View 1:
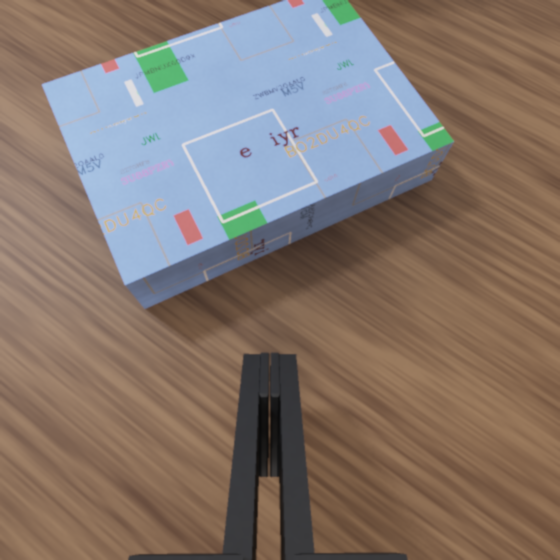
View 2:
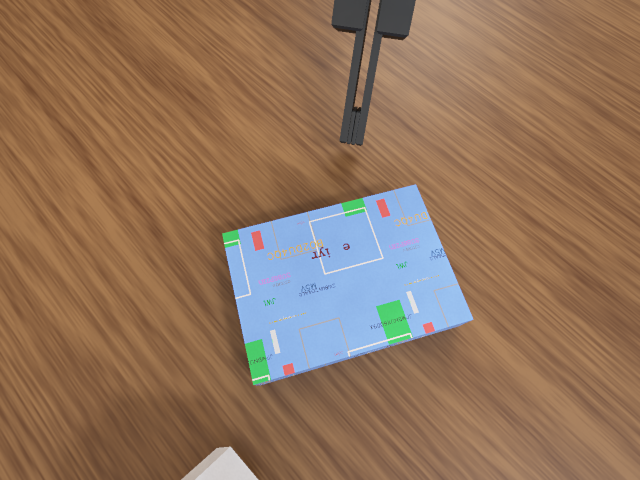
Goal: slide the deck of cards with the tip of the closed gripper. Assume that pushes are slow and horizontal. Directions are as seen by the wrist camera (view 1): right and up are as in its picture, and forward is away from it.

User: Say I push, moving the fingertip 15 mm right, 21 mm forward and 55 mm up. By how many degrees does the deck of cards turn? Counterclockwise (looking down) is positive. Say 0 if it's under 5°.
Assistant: 20
